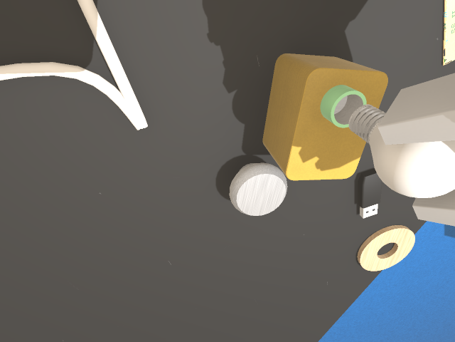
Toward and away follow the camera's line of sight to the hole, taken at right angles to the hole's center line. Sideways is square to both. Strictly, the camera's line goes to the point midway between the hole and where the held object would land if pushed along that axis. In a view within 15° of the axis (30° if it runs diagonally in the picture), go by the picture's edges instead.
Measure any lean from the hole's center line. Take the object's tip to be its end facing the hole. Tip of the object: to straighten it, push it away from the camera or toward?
Away
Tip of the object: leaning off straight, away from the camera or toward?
Toward
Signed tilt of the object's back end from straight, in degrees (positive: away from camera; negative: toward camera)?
+9°
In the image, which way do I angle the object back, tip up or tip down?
Tip down
